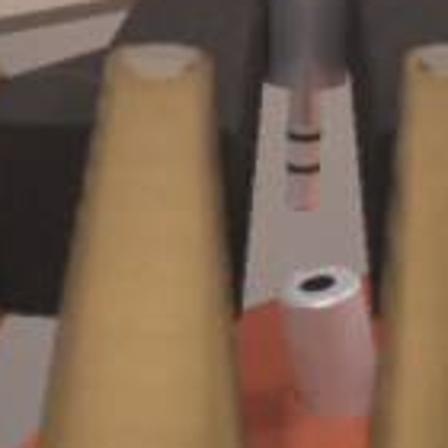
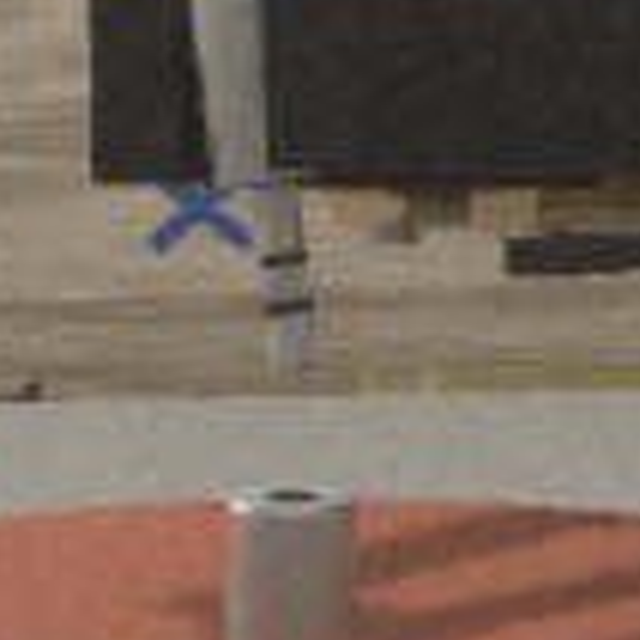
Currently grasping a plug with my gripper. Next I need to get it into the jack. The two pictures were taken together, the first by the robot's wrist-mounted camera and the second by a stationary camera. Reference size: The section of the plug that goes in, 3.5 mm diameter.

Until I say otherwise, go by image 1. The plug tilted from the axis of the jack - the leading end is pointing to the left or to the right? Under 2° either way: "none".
Left
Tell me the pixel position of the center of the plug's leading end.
(302,206)
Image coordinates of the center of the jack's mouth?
(317,284)
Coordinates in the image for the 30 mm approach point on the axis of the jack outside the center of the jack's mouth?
(265,19)
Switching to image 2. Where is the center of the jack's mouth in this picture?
(293,497)
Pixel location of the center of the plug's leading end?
(297,370)
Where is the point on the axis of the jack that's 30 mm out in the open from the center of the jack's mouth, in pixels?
(304,90)
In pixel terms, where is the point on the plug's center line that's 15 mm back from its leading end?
(270,166)
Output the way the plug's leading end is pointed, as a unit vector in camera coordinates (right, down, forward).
[0.13, 0.99, -0.03]
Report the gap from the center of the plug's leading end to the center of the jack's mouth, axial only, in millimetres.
9 mm
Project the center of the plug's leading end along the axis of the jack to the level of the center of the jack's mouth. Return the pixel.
(293,497)
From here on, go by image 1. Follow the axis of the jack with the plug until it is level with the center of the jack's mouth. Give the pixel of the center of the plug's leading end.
(317,284)
